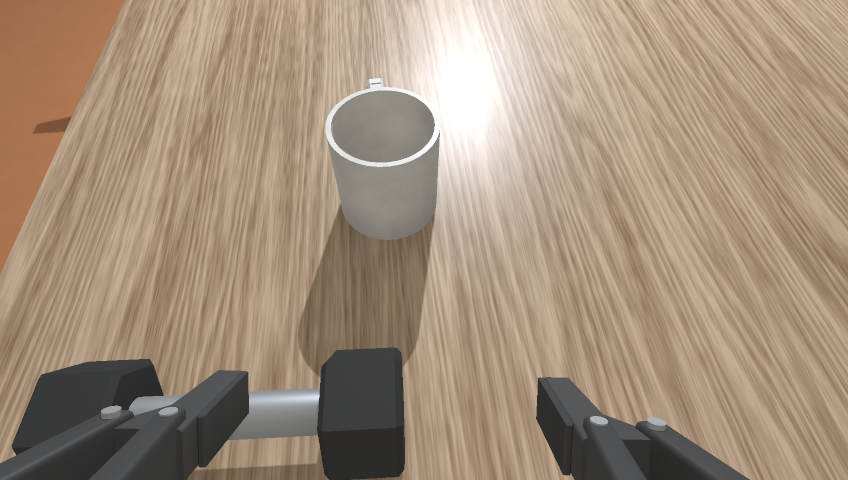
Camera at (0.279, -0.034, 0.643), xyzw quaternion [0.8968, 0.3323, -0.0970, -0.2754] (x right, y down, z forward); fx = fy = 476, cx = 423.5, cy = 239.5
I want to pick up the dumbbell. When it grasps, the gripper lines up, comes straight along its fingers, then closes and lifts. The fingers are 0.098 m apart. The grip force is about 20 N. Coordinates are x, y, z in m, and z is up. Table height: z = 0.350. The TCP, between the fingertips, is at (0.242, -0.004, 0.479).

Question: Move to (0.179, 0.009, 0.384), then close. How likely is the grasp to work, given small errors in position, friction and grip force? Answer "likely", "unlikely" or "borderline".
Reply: borderline
